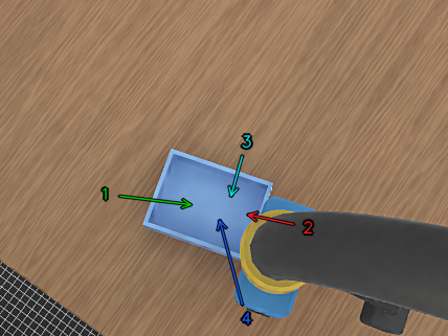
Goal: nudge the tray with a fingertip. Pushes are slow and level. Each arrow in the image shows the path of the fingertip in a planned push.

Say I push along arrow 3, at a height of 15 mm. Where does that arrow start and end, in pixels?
From (242, 155) to (231, 195)

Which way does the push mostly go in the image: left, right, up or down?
down

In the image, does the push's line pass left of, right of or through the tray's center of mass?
Right of it

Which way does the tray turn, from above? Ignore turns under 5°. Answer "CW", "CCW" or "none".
CW
